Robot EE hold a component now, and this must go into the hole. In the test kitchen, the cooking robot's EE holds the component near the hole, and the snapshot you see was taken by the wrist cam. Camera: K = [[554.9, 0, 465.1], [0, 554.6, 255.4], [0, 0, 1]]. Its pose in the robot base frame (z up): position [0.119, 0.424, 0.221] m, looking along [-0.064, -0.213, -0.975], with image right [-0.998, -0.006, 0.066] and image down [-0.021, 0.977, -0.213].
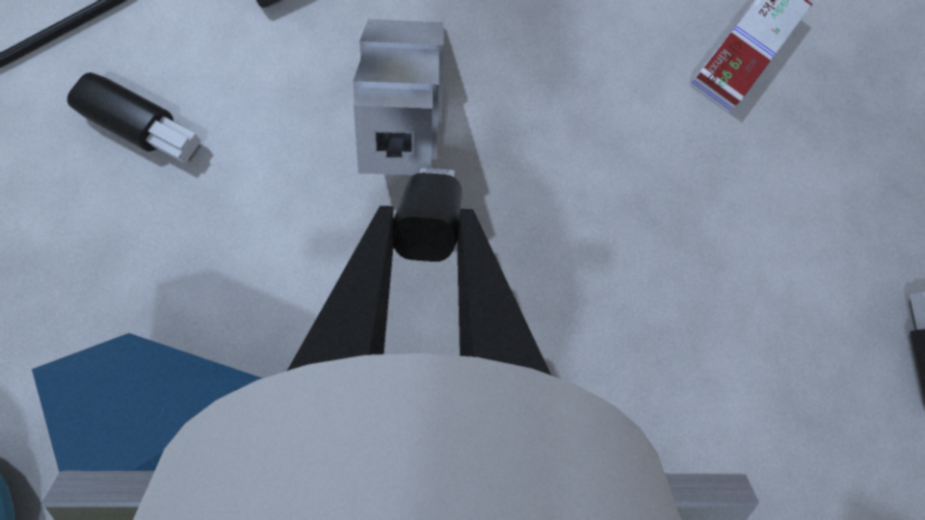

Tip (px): [437, 177]
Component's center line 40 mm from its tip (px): [426, 225]
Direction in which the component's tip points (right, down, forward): [0.03, -0.46, 0.89]
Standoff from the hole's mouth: 1 mm
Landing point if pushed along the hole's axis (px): [437, 176]

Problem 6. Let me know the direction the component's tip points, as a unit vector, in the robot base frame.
[-0.08, -0.64, -0.76]

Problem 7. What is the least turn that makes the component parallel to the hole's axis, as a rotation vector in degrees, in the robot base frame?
[-10, -3, 3]

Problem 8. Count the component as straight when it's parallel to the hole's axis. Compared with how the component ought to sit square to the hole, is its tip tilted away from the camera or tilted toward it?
Away from the camera

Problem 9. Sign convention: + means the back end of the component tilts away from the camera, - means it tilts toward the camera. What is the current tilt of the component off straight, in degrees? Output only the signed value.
-9

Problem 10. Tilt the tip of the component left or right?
Left

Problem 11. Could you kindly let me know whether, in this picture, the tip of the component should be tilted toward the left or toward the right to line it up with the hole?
The tip should be tilted toward the left.

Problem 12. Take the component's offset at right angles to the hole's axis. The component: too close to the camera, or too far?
Too far

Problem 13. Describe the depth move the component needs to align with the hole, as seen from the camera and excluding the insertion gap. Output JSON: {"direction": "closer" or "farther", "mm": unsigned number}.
{"direction": "closer", "mm": 11}

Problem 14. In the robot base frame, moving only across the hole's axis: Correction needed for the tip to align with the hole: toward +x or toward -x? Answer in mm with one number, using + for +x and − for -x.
15
